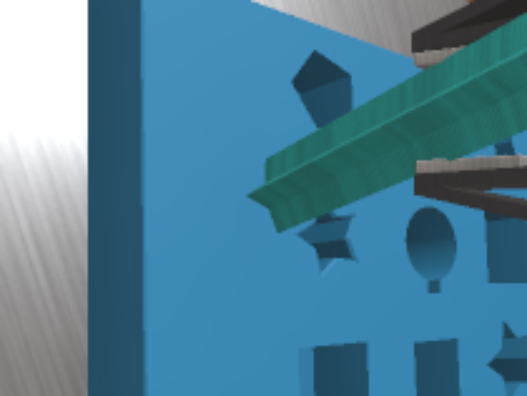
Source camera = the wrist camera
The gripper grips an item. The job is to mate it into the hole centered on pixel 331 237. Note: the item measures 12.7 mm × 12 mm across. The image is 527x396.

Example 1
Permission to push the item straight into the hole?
No. Swing the item's tail end 7 deg toward the bottom of the picture and 3 deg to the far side, pivoting on its tip. Twist it 4 deg clockwise, as seen from its tail end. Shift the item 8.7 mm toward the bottom of the picture and 16.2 mm to the far side. Then guide it straight in.
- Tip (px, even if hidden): (280, 197)
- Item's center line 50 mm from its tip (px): (501, 91)
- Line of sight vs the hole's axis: 40 deg
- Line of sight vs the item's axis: 35 deg
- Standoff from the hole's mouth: 8.8 mm
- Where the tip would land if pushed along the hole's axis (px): (249, 204)
